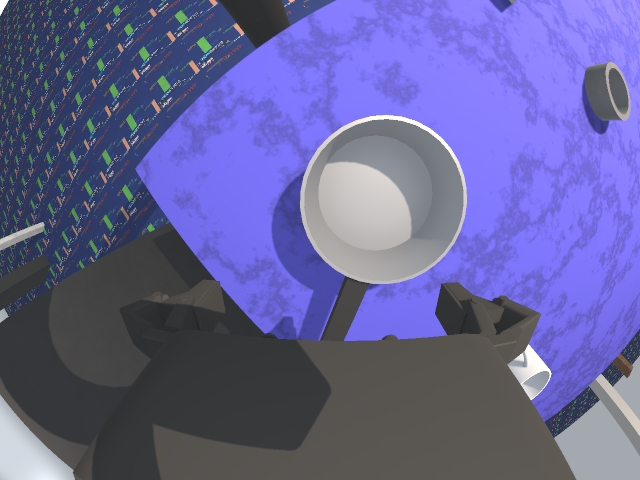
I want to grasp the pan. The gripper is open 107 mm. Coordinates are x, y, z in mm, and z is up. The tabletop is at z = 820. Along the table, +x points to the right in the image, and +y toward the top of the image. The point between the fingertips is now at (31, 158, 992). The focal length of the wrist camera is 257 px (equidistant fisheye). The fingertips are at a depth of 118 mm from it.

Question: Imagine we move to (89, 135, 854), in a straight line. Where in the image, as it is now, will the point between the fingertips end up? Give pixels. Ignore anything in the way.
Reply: (388, 247)

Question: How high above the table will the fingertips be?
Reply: 34 mm

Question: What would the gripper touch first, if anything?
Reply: The pan

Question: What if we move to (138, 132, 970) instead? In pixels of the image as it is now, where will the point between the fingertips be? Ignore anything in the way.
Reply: (488, 311)

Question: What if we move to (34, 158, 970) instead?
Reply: (336, 279)

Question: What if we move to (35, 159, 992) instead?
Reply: (338, 299)

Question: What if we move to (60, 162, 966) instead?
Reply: (383, 270)

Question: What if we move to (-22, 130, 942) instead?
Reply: (255, 294)

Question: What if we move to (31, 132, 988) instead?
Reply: (329, 338)

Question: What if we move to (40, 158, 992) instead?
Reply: (350, 301)

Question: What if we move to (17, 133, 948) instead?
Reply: (310, 298)
